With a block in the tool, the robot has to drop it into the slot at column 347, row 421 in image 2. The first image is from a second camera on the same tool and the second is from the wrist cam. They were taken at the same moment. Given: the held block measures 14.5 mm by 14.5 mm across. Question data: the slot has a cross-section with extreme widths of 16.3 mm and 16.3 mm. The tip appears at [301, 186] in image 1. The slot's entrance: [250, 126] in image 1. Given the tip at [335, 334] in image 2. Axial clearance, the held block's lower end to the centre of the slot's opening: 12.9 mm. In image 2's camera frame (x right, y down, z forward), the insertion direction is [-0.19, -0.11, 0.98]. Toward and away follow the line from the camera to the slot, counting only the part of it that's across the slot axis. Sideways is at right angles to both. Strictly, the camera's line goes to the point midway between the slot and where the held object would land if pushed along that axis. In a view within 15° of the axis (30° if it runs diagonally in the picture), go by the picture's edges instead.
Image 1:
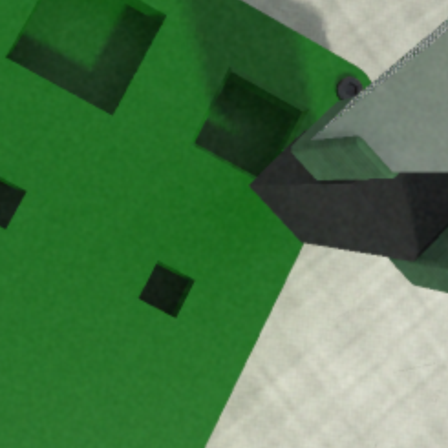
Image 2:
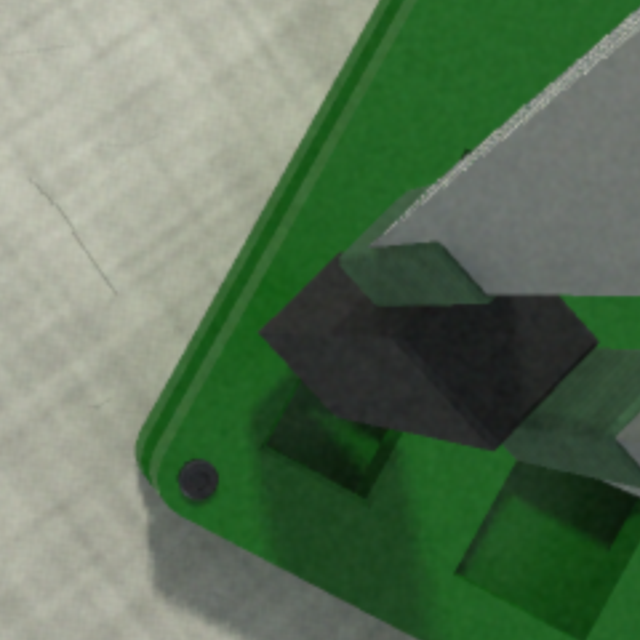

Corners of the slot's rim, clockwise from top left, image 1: [232, 70], [303, 110], [267, 182], [195, 142]
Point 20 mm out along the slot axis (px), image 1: [279, 107]
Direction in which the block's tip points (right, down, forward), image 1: [-0.19, 0.00, 0.98]
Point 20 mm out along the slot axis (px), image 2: [396, 450]
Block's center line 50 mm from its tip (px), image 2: [497, 339]
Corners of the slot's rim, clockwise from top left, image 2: [326, 340], [425, 396], [367, 501], [267, 446]
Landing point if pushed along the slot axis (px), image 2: [307, 323]
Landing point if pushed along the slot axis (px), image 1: [281, 193]
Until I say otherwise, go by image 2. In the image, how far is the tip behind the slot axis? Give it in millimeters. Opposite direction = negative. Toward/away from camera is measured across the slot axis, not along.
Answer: -11.1
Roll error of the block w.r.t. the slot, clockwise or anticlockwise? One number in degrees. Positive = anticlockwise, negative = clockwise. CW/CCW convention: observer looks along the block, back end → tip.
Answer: -18
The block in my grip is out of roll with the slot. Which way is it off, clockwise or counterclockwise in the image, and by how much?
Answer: Clockwise, by 18°.
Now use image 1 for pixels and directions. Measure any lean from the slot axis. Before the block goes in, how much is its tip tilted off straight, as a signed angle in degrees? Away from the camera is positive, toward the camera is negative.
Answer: +3°
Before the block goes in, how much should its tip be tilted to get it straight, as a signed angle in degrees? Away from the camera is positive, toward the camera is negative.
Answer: -3°
